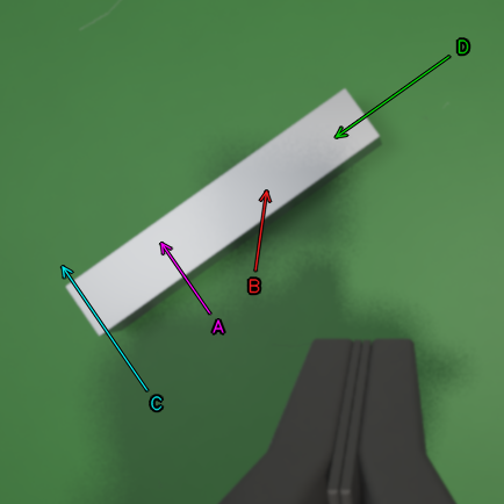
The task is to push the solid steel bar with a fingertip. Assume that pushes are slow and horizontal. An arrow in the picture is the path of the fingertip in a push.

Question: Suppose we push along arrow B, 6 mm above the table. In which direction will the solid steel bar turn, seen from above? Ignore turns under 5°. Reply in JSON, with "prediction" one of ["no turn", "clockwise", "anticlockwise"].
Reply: {"prediction": "anticlockwise"}
